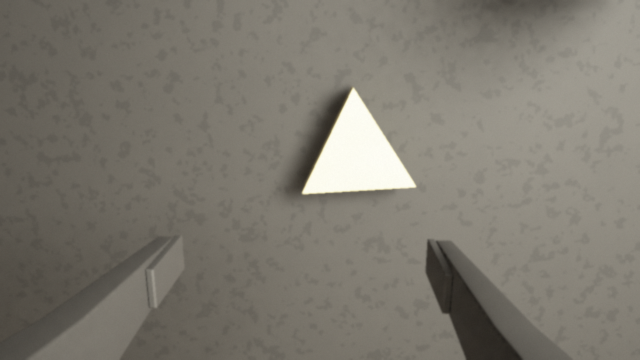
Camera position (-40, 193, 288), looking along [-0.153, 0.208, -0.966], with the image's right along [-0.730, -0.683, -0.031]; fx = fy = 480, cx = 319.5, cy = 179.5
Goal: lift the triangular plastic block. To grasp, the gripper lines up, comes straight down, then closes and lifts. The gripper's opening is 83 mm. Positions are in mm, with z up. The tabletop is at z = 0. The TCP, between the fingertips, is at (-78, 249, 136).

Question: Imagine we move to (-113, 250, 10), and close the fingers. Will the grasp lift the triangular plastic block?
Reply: No.
